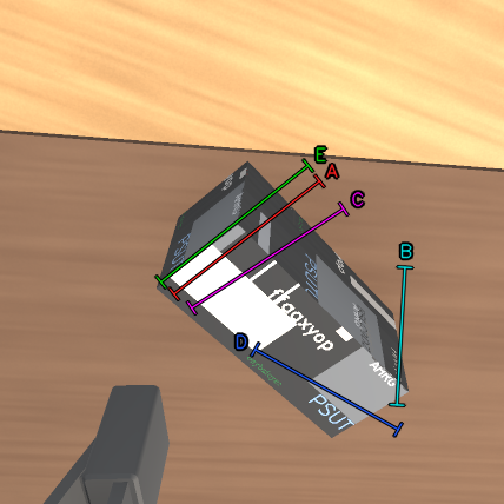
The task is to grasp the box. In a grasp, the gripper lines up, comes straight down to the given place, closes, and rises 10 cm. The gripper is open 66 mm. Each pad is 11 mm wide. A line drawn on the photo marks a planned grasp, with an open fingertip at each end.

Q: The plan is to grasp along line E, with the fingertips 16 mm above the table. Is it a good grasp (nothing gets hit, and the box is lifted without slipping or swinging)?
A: Yes
